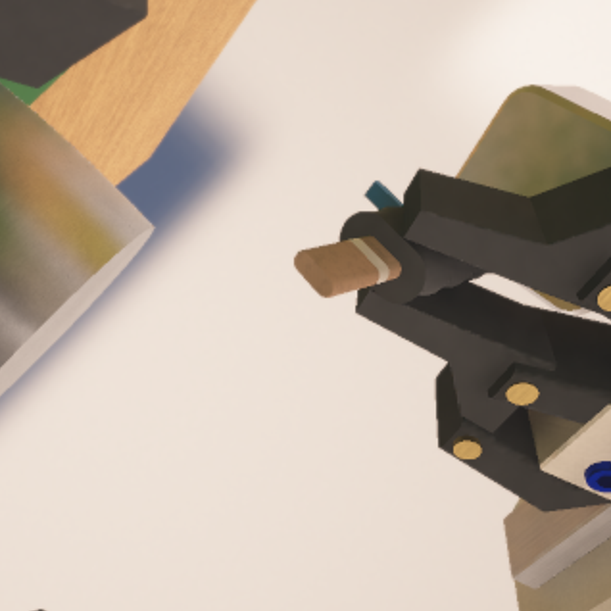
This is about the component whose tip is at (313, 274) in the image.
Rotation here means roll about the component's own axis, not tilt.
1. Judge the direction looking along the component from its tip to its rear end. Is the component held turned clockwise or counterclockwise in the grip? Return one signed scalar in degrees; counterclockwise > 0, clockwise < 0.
-9

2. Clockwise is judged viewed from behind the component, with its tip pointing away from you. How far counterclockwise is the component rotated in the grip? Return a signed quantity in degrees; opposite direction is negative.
9

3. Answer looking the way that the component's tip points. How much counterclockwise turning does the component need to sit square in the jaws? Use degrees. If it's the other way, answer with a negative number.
-9

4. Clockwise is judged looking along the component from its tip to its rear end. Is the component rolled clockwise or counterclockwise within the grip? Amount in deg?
9 degrees clockwise
